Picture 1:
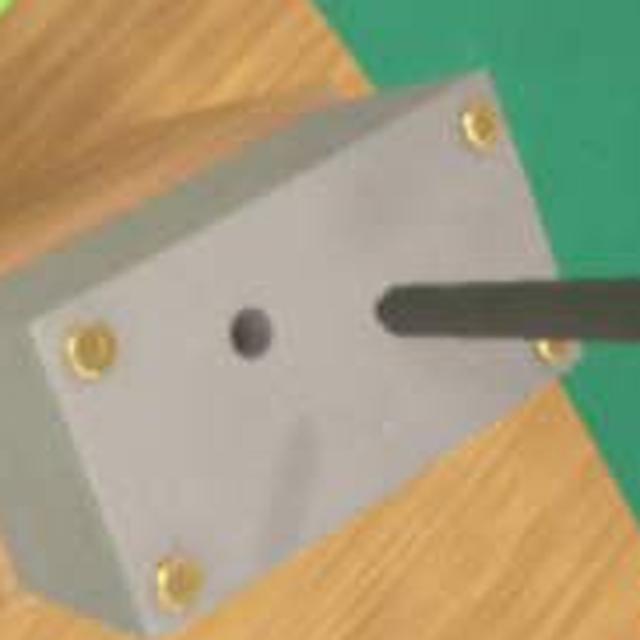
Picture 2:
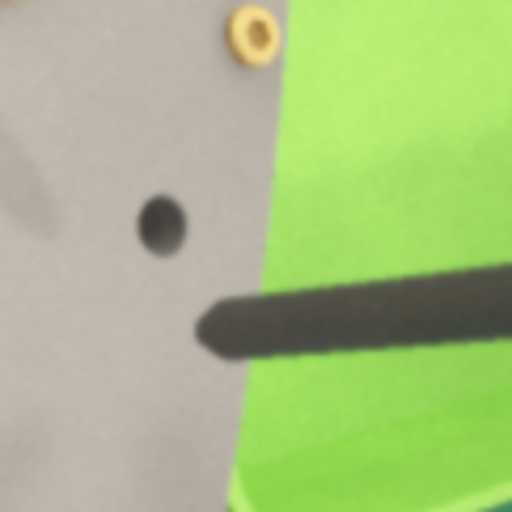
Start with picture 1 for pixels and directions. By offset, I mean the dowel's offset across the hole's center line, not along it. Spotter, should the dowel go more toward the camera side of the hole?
Yes
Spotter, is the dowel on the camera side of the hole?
No
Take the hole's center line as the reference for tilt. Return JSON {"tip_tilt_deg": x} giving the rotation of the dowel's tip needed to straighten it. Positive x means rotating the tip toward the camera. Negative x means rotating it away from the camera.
{"tip_tilt_deg": 5}
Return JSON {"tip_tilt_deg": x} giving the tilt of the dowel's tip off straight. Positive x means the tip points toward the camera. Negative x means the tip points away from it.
{"tip_tilt_deg": -5}
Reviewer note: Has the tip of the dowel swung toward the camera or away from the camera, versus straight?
The tip has swung 5° away from the camera.
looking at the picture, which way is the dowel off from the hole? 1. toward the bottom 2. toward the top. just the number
2
